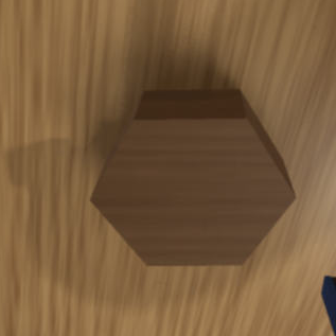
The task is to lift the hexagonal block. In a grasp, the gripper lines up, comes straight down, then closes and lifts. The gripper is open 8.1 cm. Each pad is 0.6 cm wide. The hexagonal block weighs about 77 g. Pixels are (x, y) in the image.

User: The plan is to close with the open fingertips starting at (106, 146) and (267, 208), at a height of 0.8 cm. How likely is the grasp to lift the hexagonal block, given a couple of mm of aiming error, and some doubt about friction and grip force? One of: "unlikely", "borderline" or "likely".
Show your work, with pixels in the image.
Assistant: Way in: clear.
The fingers overlap it by 2.0 cm from their tips.
Width at the pads: 7.3 cm
Once gripped, the pads press on it about 5° from head-on.
Weight: about 77 g
Center of mass: (193, 178), 0.6 cm horizontally from the middle of where it's gripped
The pads can hold that.
Answer: likely
